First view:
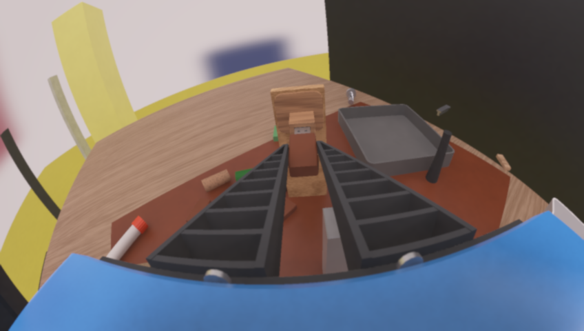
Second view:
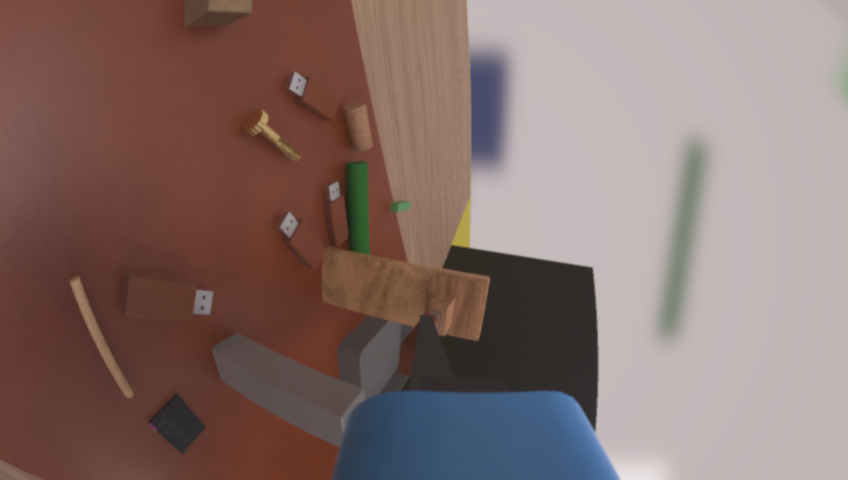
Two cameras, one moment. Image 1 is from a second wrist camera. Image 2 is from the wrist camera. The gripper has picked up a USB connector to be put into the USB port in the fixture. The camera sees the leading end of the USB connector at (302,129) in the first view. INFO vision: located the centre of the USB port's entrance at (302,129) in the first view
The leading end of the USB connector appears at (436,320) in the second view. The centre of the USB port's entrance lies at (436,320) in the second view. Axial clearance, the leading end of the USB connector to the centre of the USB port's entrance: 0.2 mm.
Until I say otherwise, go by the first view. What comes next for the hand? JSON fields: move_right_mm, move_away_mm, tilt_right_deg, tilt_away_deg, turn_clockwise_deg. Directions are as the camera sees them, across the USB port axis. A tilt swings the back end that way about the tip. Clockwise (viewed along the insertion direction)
{"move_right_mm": 0.0, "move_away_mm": 0.0, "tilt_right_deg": 0, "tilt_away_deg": 0, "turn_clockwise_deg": 0}
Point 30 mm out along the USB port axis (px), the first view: (303,152)
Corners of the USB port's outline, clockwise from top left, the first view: (294,127), (310,126), (310,131), (294,133)
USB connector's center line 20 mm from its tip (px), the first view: (302,144)
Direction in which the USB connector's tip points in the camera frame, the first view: [0.02, -0.64, 0.77]
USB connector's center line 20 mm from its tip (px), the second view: (425,335)
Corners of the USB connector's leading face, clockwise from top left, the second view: (433,310), (440,312), (438,330), (431,328)
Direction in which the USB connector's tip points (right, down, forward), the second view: [0.32, -0.16, 0.94]
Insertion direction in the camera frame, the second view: [0.31, -0.16, 0.94]
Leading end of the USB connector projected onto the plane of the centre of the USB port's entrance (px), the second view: (436,320)
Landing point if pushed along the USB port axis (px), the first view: (302,129)
